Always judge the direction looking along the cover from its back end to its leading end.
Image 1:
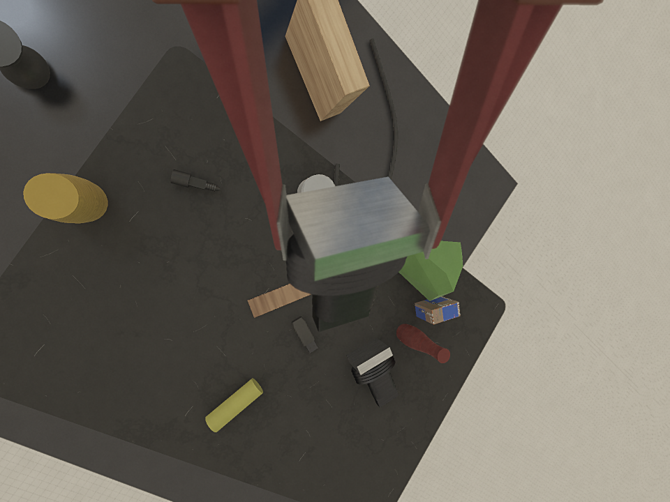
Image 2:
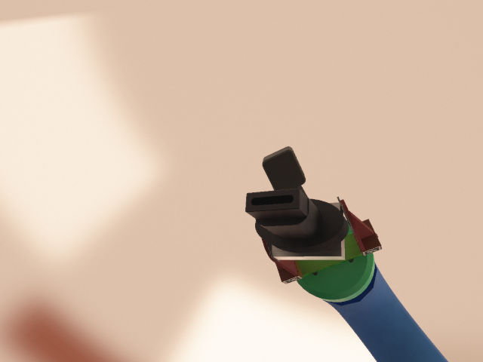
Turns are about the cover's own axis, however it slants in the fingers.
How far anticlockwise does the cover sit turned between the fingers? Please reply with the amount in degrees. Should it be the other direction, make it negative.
20.7
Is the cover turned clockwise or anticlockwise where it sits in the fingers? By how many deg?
Anticlockwise, 20.7 deg
